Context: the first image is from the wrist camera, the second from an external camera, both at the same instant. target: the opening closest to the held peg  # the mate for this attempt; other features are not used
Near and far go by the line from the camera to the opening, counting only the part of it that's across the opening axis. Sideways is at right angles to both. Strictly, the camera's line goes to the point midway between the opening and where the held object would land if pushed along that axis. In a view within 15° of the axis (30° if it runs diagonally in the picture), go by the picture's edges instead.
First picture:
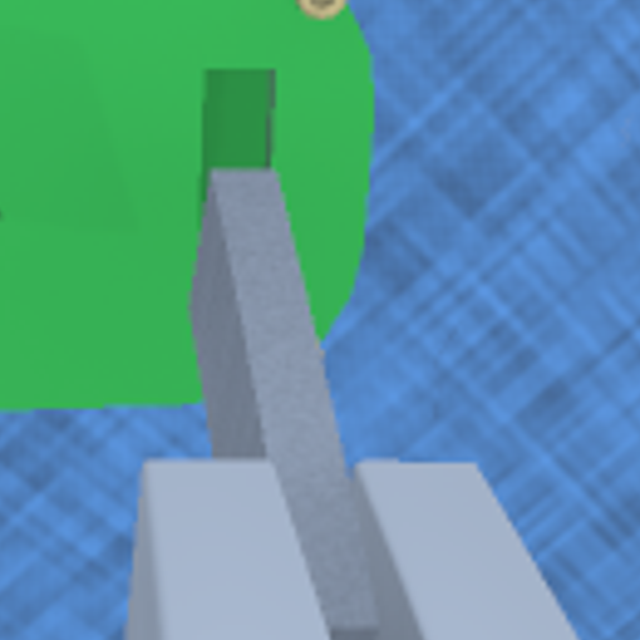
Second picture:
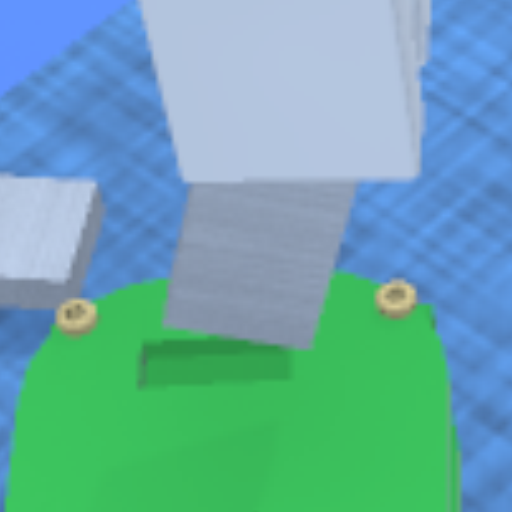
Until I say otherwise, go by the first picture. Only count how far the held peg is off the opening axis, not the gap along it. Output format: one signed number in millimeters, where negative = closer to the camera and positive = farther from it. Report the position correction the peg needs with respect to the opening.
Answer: -3

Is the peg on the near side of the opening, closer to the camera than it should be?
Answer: No

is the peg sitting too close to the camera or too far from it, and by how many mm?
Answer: too far from the camera, 3 mm

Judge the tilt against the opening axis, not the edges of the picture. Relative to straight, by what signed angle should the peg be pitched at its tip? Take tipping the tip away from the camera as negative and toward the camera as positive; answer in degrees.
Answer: -15°

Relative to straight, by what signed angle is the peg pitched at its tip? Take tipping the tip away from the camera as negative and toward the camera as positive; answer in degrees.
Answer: +15°

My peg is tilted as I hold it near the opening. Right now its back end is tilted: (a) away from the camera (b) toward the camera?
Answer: a

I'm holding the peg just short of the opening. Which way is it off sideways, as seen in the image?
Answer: Left.

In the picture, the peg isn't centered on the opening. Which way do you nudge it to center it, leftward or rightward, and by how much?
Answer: Rightward, 3 mm

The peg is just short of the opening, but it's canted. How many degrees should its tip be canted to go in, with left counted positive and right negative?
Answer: +8°

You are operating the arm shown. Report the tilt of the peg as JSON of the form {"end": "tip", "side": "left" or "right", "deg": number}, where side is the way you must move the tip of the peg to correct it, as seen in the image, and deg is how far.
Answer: {"end": "tip", "side": "left", "deg": 8}

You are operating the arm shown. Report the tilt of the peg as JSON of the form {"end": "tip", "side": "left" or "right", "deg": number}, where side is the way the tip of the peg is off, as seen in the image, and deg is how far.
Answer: {"end": "tip", "side": "right", "deg": 8}
